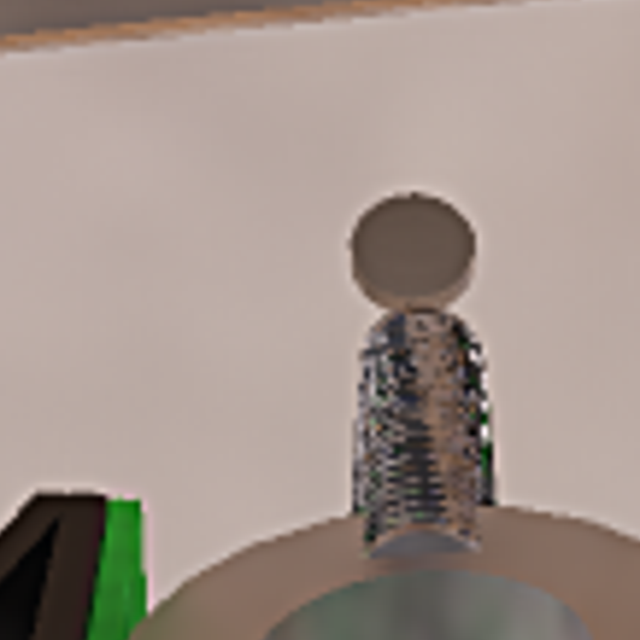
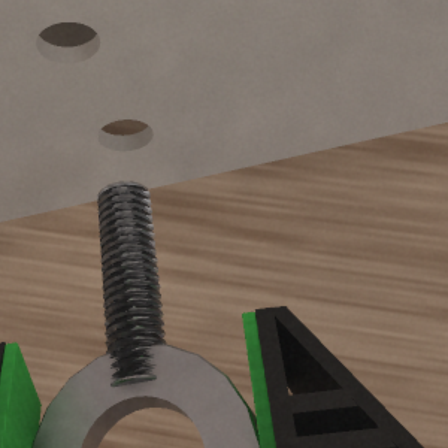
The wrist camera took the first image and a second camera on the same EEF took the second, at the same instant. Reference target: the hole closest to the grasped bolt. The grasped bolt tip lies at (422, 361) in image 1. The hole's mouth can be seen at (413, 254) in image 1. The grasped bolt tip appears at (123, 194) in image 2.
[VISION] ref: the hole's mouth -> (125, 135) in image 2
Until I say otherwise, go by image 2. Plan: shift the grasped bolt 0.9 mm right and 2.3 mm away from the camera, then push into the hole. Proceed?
Yes. It's already straight, so go ahead.
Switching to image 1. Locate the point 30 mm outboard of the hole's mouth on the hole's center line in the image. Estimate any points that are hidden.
(419, 462)
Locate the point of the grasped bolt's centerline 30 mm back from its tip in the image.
(424, 621)
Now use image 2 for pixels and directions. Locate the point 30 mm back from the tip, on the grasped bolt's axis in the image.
(141, 406)
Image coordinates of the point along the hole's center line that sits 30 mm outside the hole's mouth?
(139, 321)
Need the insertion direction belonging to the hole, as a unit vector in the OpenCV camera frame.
[-0.05, -0.76, 0.65]
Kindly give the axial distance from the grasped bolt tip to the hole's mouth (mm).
11.7 mm
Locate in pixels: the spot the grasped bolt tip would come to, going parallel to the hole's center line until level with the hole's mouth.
(119, 128)
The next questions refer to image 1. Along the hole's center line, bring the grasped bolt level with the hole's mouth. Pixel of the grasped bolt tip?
(420, 288)
